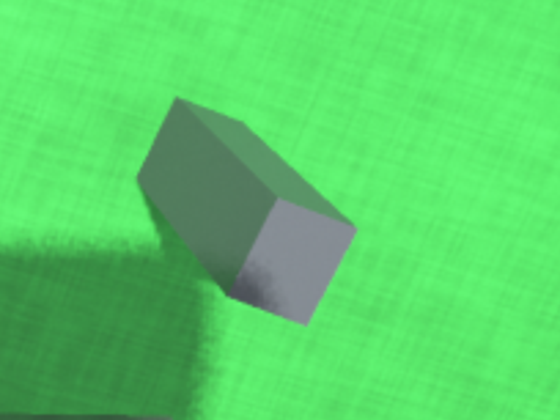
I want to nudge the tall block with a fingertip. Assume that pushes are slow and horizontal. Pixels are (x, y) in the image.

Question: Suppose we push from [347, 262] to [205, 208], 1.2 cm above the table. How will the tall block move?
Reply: It slides, and turns clockwise by about 35° (seen from above).
